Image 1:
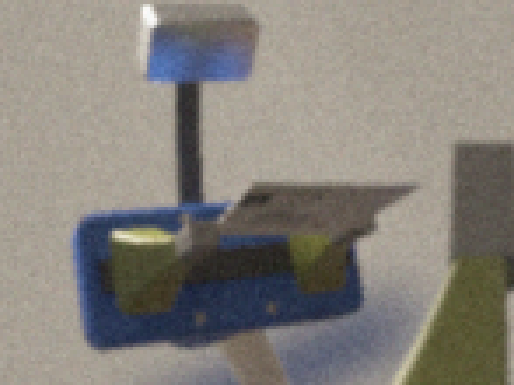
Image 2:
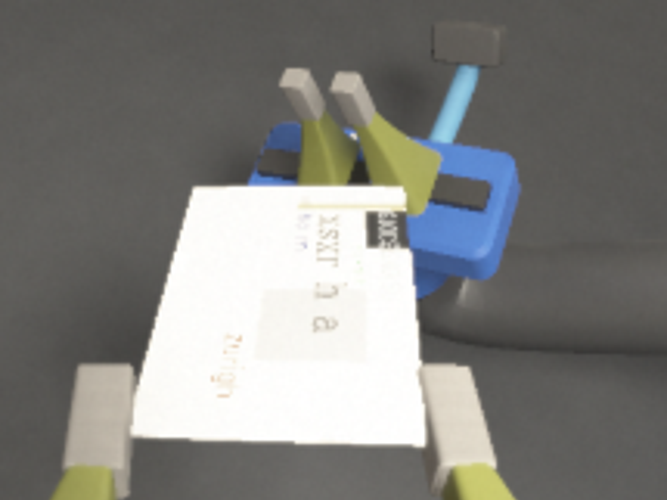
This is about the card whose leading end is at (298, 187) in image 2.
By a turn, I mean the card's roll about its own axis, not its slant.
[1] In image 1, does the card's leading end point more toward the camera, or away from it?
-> Toward
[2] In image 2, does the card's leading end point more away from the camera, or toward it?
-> Away
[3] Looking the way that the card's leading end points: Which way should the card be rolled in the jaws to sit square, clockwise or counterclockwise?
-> Clockwise
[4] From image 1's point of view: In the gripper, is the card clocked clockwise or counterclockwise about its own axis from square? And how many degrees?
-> Clockwise, 6°
